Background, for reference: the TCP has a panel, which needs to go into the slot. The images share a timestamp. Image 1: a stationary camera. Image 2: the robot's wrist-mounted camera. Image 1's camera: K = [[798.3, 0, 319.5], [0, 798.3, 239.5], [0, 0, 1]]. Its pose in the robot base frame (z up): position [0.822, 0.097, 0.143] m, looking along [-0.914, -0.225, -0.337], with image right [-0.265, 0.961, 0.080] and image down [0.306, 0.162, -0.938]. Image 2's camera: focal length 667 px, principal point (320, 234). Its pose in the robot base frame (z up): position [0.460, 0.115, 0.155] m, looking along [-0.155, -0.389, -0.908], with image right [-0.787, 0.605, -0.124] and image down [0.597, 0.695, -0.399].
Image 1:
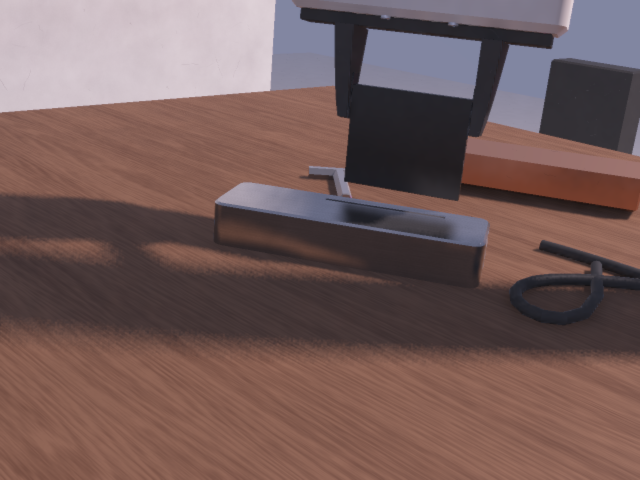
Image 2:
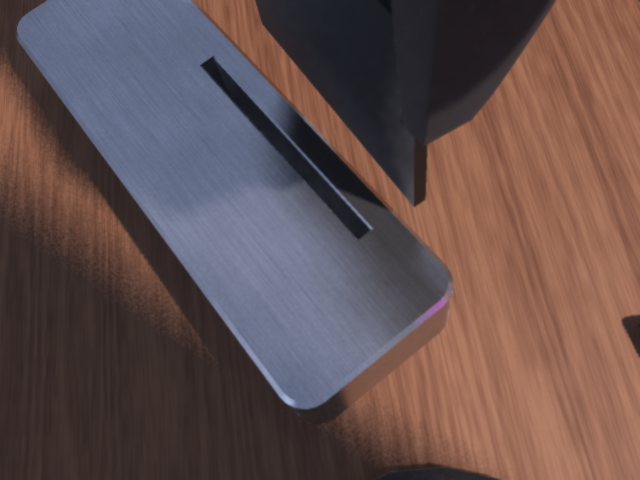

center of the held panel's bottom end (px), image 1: (400, 190)
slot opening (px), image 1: (384, 207)
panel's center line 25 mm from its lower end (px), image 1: (405, 144)
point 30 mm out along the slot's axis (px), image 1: (390, 151)
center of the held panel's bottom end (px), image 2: (337, 105)
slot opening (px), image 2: (279, 140)
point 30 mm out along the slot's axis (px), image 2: (252, 59)
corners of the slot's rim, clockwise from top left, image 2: (201, 65), (213, 57), (370, 228), (357, 238)
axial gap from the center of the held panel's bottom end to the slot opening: 6.3 mm
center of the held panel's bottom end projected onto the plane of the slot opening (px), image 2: (340, 120)
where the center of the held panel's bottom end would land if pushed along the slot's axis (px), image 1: (398, 202)
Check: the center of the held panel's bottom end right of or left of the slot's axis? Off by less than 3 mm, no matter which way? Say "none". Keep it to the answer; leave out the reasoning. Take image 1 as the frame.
right
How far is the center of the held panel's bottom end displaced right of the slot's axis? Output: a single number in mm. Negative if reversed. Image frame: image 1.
7.3
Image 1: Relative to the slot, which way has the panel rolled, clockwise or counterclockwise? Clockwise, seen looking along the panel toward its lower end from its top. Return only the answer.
clockwise
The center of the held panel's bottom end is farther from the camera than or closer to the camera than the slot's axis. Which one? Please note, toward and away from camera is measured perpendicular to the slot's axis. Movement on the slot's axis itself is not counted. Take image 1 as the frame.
farther
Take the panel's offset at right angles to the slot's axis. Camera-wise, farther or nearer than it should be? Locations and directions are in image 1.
Farther
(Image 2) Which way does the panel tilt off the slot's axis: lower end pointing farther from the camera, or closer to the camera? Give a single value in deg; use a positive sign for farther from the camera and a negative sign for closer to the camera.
0
